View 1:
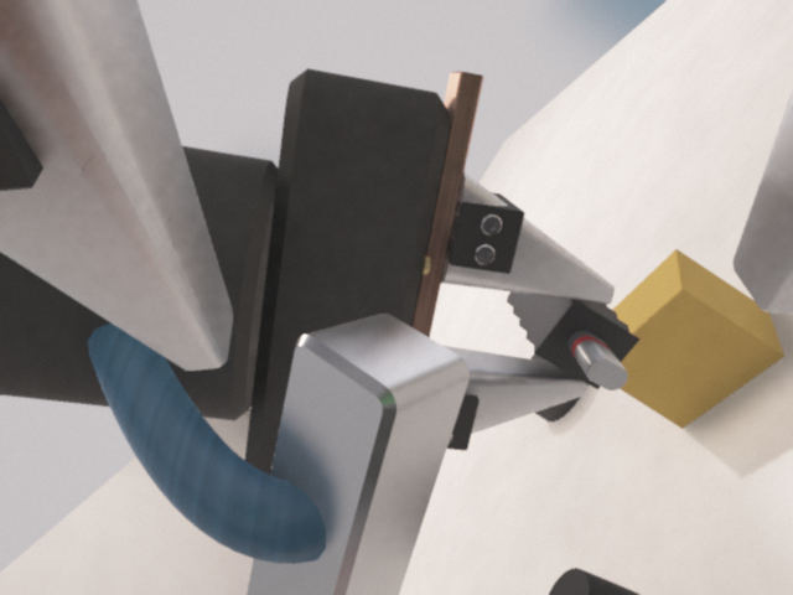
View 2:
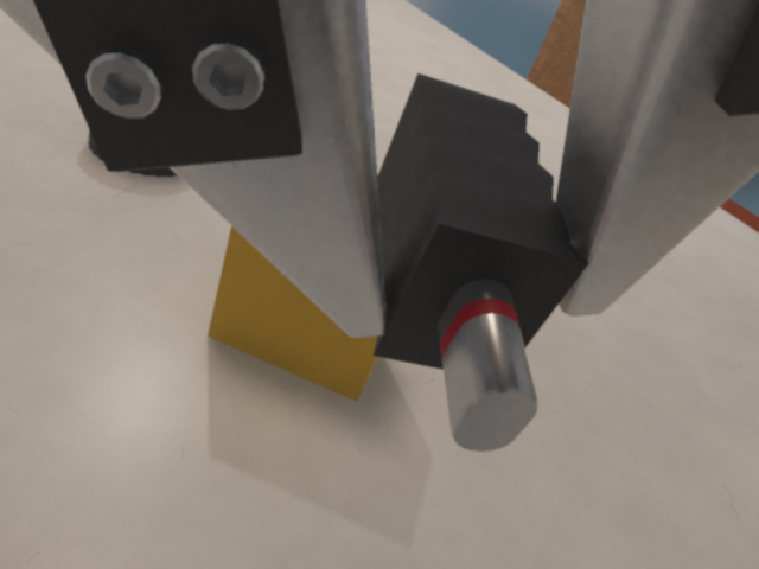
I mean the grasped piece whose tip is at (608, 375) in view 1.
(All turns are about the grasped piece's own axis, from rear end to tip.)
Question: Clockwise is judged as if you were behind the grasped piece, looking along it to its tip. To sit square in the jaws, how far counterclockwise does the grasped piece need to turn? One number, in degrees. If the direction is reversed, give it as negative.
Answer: -22
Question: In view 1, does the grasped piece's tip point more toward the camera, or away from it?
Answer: toward
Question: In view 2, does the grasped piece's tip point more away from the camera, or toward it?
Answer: toward
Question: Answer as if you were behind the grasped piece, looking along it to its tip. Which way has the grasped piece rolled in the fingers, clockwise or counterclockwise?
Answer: counterclockwise
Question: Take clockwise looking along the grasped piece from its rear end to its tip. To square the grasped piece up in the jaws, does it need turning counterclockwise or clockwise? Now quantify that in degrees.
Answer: 22° clockwise
